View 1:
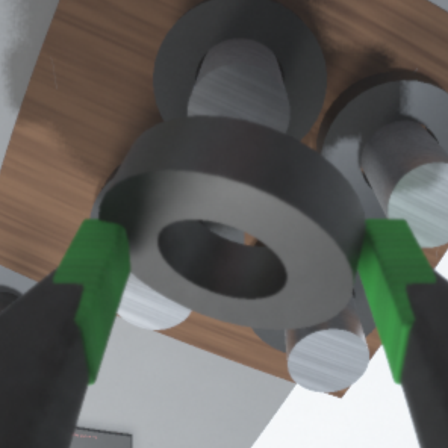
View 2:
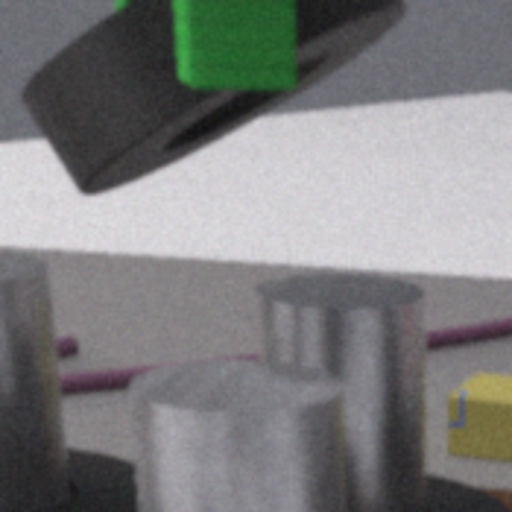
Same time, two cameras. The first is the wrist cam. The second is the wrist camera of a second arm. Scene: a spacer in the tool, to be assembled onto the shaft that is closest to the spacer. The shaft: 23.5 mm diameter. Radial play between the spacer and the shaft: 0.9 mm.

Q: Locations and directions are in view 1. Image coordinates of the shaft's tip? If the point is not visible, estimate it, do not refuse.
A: (238, 114)
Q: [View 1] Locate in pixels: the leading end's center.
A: (241, 208)
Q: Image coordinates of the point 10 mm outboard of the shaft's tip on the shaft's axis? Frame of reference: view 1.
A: (238, 126)
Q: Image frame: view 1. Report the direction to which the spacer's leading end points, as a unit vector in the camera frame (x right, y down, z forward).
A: [0.28, -0.75, 0.60]
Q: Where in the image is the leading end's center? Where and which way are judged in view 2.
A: (246, 103)
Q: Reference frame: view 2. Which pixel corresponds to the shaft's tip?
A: (340, 290)
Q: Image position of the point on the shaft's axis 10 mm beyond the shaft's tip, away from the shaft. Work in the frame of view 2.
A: (339, 217)
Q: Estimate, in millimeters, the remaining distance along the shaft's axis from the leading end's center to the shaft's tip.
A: 25 mm
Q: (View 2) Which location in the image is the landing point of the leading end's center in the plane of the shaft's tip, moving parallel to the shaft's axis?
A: (254, 294)
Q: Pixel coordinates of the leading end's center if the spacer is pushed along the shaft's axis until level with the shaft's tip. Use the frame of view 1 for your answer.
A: (242, 163)
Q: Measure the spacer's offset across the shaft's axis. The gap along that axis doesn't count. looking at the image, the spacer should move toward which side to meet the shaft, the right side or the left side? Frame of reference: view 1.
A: the left side
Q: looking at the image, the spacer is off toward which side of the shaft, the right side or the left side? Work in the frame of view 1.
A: the right side
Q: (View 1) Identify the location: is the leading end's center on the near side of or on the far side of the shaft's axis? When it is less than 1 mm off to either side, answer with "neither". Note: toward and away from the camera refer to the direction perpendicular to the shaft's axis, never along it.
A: far side
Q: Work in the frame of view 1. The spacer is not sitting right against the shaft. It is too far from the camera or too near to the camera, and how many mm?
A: Too far from the camera, by 12 mm.
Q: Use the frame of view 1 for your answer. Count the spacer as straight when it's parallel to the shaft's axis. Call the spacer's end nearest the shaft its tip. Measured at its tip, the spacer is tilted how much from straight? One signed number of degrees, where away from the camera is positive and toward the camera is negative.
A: -29°
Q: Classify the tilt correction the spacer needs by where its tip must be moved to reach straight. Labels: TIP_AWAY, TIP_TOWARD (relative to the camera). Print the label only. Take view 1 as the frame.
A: TIP_AWAY
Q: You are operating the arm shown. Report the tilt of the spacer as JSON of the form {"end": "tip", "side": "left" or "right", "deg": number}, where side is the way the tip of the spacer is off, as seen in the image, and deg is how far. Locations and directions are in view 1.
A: {"end": "tip", "side": "right", "deg": 16}
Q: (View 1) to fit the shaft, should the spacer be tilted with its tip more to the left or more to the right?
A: left
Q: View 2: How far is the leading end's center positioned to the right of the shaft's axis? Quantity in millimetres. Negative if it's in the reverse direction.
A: -12
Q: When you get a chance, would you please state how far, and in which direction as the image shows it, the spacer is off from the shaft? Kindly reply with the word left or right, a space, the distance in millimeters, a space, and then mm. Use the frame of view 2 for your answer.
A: left 12 mm
